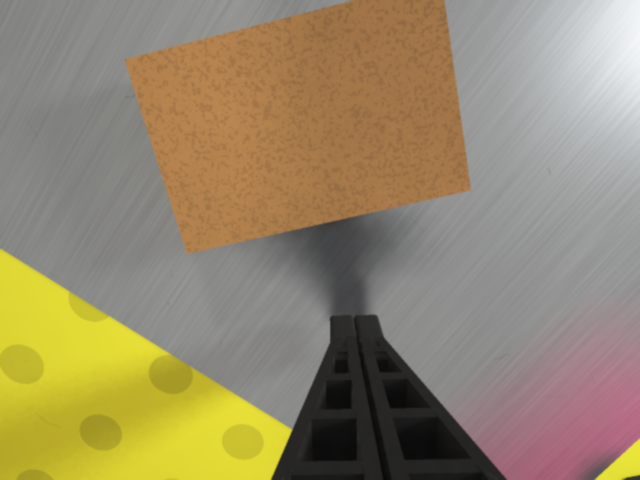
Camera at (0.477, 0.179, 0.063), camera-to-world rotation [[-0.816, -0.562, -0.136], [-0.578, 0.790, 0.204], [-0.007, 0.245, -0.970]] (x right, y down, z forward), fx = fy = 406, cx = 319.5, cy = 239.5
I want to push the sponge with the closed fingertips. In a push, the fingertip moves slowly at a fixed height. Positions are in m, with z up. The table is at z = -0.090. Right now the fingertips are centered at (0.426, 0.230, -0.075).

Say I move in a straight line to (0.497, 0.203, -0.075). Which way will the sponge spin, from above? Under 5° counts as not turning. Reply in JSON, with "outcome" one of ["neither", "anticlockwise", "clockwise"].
{"outcome": "clockwise"}

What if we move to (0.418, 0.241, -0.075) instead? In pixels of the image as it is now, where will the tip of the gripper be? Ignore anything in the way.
(353, 369)
